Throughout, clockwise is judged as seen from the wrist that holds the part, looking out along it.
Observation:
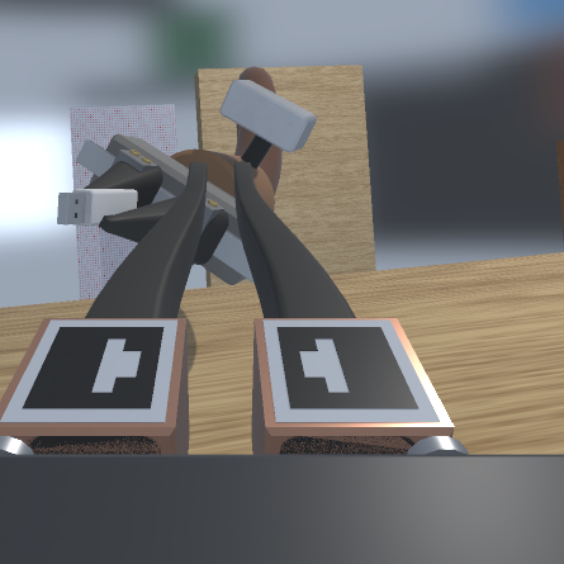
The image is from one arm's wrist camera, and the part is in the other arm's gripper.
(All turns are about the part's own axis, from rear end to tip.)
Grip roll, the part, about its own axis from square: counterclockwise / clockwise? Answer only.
clockwise
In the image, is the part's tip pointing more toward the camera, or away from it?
toward
